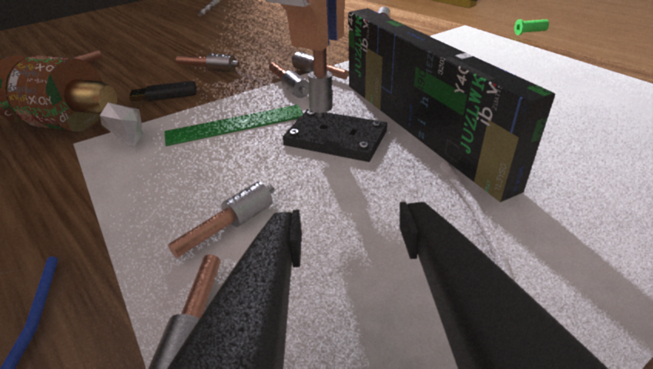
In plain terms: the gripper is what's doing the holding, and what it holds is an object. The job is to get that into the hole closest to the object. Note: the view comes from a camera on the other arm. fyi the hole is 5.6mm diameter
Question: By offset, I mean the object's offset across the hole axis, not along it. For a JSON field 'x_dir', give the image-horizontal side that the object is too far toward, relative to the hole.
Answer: left
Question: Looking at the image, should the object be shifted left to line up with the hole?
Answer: No
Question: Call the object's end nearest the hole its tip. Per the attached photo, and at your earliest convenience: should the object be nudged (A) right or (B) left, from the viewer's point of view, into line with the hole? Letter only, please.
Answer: A
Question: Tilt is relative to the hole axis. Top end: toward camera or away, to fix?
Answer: toward
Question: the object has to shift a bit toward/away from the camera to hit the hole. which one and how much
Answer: away, 4 mm
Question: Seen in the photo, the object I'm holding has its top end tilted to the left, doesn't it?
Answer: No
